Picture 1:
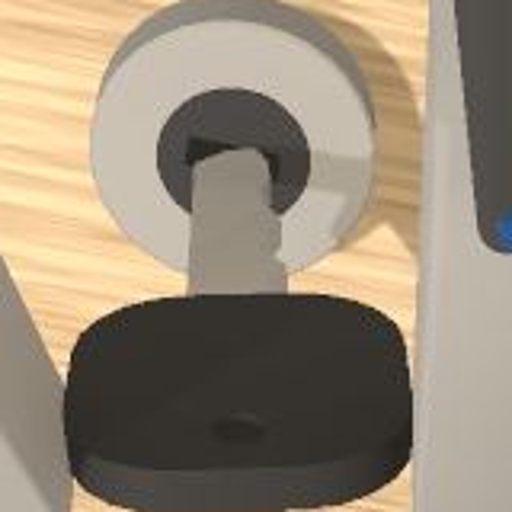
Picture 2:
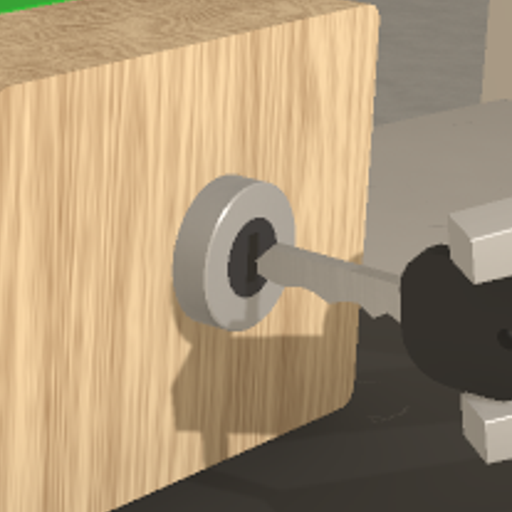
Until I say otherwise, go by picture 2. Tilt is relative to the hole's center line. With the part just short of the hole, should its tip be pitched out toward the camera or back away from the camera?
Back away from the camera
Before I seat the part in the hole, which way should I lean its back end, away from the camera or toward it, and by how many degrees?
Toward the camera, by 2 degrees.
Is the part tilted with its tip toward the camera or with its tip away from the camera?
It's tilted 2° with its tip toward the camera.
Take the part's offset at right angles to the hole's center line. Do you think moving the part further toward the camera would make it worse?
No
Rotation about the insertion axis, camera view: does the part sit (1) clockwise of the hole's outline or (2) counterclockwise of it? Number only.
2
